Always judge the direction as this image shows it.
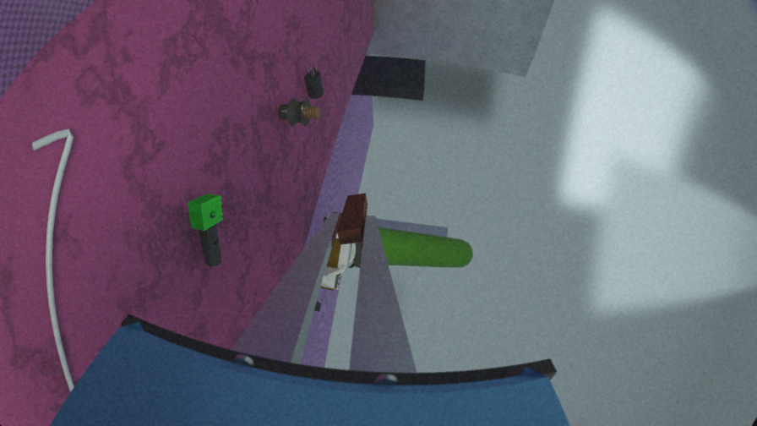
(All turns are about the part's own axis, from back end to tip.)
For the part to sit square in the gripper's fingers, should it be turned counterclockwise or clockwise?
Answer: Clockwise
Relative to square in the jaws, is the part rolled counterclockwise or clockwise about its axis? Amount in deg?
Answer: 13° counterclockwise
